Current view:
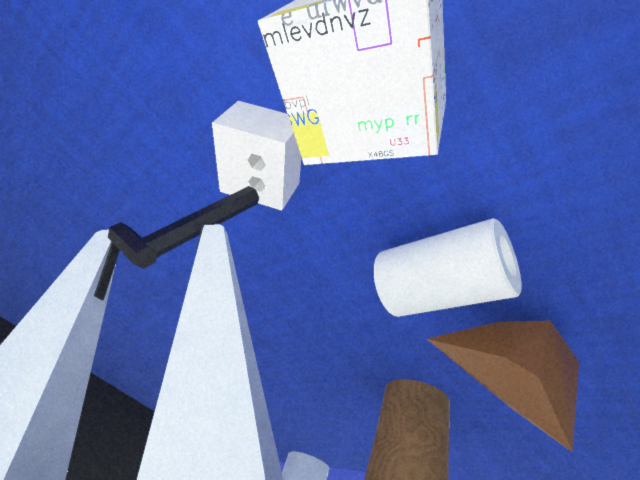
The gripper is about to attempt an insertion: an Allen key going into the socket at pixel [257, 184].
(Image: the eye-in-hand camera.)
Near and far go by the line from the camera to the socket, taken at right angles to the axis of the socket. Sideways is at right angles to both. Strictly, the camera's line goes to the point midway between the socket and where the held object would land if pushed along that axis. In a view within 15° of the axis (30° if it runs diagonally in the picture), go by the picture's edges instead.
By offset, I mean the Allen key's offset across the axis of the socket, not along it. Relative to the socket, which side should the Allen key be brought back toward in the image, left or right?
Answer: Left
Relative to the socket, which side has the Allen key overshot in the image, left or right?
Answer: Right
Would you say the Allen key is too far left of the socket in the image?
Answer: No
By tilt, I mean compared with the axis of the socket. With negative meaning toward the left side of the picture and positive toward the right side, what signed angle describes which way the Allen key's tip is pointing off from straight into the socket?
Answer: +22°
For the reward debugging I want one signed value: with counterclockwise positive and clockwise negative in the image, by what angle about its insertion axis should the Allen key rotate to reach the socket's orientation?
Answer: -11°
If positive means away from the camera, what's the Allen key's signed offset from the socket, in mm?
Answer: -3.5 mm
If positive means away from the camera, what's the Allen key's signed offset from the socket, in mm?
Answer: -3.5 mm
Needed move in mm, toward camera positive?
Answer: -3.5 mm
